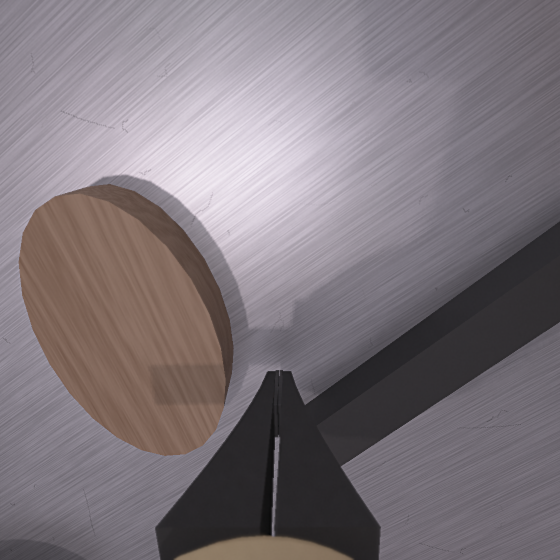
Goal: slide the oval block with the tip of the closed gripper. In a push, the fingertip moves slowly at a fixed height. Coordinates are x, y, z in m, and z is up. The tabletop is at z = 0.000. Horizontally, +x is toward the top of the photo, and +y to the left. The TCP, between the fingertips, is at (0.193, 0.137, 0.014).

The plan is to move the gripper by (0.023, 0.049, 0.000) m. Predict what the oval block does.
It slides along with almost no turn.

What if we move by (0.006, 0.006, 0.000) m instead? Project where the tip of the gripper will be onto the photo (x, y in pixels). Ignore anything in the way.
(264, 371)
